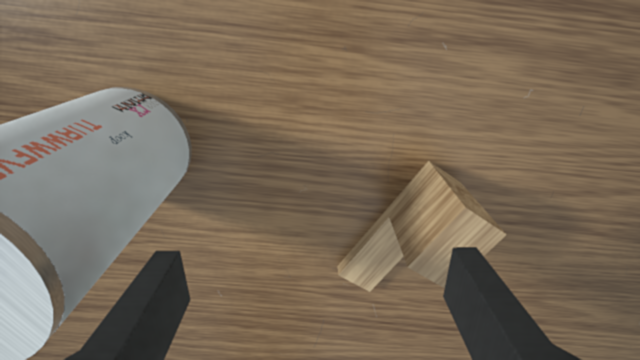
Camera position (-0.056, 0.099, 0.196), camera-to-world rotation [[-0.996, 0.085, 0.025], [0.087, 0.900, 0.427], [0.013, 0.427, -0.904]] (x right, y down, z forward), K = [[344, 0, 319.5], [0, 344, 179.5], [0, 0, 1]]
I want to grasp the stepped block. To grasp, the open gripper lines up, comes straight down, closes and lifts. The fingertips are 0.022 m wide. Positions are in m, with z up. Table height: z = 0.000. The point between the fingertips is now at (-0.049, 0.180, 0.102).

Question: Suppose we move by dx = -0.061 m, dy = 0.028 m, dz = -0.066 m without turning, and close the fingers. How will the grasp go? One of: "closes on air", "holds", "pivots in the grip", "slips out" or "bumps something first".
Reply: holds
